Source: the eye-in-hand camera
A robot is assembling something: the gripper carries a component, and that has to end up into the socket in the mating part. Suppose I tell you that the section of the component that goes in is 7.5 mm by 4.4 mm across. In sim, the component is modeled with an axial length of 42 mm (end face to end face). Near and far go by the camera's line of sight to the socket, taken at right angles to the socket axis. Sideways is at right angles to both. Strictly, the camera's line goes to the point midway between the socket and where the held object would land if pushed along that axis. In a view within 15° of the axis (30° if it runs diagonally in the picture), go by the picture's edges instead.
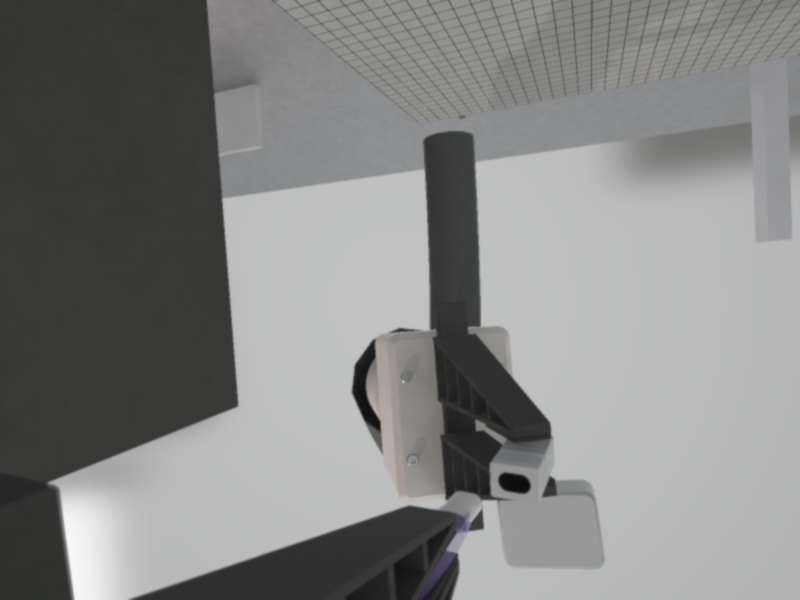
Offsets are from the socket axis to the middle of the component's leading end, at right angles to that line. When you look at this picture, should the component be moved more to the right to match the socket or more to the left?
right
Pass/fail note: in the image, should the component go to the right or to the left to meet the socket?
To the right
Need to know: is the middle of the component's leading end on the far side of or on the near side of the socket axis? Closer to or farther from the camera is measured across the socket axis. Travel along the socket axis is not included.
Far side
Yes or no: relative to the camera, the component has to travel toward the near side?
Yes
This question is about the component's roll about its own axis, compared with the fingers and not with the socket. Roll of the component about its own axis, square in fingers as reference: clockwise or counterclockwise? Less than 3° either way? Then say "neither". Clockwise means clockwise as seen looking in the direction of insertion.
neither
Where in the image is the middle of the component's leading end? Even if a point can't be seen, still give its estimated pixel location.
x=467, y=500
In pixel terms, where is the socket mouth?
x=514, y=483
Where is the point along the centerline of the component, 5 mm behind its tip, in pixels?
x=459, y=511
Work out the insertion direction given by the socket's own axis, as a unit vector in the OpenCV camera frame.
[0.43, -0.11, 0.89]
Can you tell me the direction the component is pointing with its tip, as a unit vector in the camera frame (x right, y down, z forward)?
[0.52, -0.13, 0.84]
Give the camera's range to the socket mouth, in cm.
13.3 cm
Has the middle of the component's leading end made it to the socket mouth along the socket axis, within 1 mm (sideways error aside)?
No
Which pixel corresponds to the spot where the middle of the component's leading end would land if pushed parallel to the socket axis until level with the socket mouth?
x=477, y=487
